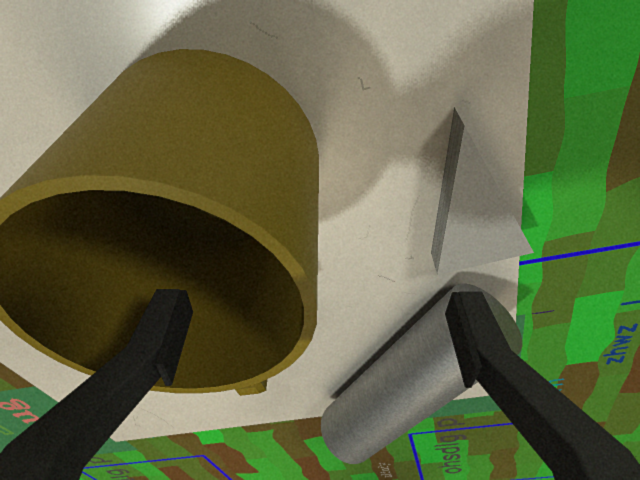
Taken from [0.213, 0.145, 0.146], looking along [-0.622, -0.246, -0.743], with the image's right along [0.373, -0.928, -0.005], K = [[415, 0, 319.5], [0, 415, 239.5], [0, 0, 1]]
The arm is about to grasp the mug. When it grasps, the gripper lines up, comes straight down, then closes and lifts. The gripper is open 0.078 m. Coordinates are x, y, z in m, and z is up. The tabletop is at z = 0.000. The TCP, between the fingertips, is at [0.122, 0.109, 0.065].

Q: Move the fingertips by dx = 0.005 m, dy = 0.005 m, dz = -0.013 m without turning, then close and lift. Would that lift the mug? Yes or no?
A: Yes

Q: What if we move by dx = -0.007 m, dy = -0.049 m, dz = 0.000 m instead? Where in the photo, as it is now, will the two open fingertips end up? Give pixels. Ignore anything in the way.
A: [329, 348] and [557, 350]

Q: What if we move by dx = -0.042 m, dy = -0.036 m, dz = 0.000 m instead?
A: [263, 387] and [464, 389]

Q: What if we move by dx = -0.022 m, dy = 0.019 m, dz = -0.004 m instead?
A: [125, 317] and [359, 318]

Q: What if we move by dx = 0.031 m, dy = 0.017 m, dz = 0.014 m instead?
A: [122, 248] and [474, 251]

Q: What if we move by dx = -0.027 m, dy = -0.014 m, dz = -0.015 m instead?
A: [224, 322] and [430, 324]
